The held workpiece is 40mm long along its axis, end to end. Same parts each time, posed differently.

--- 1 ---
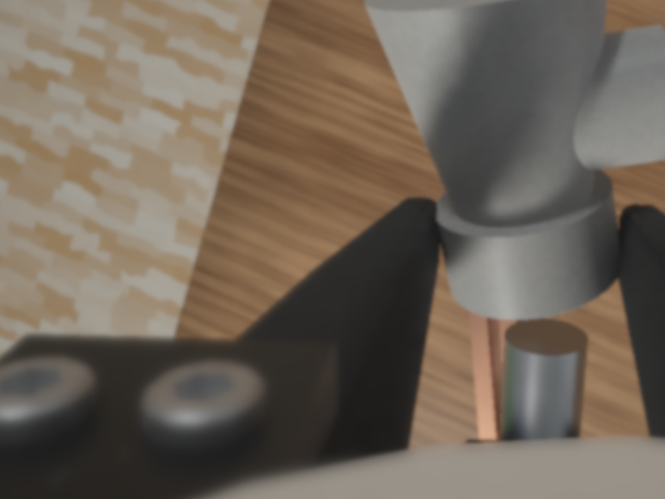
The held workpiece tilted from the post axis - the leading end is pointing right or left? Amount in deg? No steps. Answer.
11 deg right

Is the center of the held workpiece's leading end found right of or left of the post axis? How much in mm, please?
1.9 mm left

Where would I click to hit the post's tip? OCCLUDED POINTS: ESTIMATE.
[546, 336]

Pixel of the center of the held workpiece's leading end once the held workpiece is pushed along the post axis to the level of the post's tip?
[532, 331]

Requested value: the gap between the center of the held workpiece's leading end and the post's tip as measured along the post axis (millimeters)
8.6

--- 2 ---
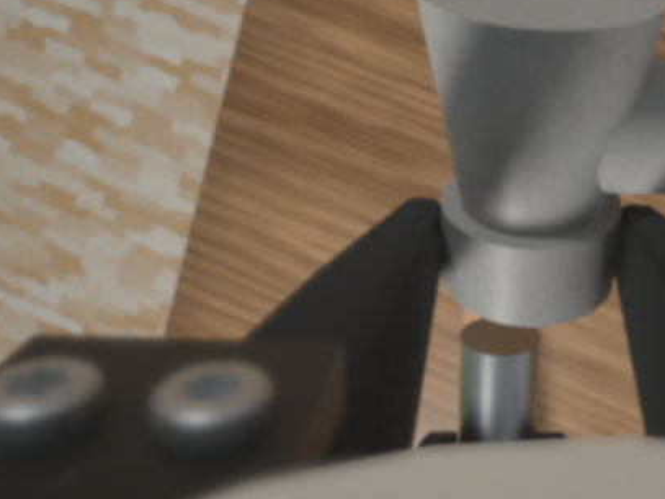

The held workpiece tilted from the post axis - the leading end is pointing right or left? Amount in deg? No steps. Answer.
0 deg

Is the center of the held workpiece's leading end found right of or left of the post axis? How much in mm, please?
3.4 mm right

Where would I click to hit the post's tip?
[500, 335]

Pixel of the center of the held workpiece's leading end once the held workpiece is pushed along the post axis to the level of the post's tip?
[524, 343]

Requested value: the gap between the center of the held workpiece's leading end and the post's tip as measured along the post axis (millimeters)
10.6

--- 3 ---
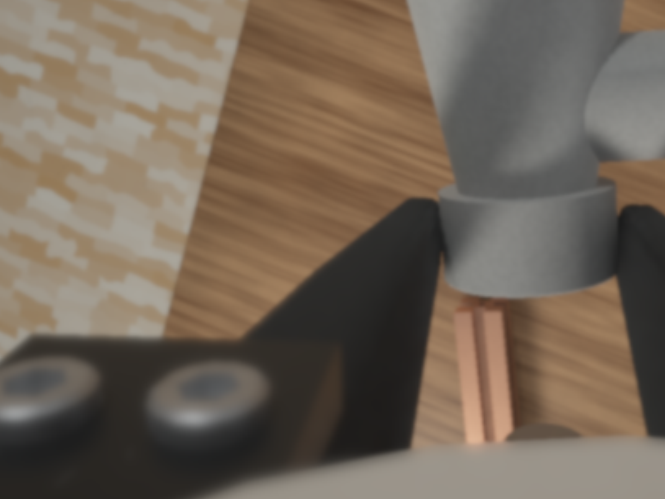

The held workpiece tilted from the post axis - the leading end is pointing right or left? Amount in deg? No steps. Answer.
5 deg right

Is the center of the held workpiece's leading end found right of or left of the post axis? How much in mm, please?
3.0 mm left

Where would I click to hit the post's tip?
[546, 447]

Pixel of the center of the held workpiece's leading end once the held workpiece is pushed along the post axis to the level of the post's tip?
[526, 406]

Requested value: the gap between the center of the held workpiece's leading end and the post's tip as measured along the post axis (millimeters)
20.2

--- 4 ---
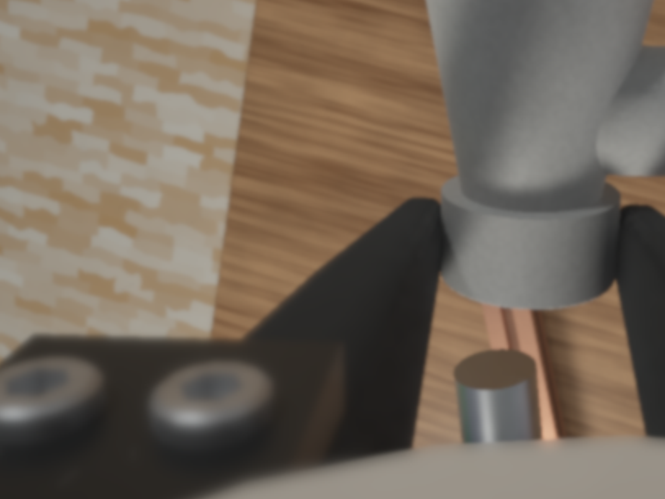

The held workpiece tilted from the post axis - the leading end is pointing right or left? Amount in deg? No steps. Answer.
7 deg left

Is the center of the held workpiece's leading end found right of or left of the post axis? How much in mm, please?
5.7 mm right

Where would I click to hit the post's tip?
[495, 368]

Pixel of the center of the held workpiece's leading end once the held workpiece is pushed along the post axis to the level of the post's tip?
[535, 360]

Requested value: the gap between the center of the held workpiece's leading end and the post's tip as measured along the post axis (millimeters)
13.0

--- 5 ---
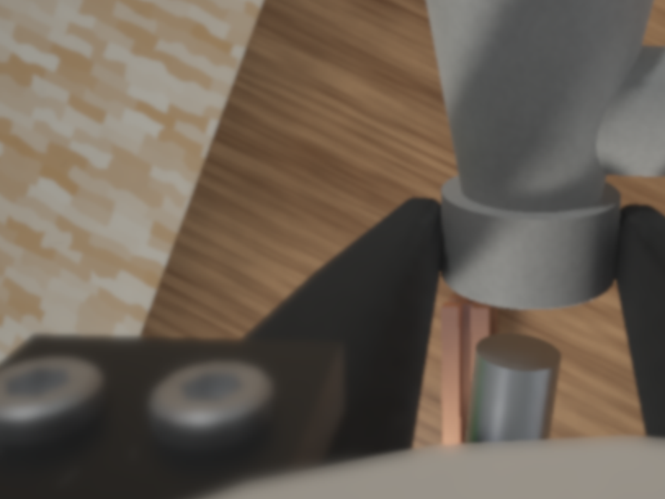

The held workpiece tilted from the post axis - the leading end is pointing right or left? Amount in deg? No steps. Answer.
5 deg right

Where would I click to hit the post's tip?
[518, 351]

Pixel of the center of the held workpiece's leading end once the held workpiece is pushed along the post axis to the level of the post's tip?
[519, 339]

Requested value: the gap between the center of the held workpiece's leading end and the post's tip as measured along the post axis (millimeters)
9.6
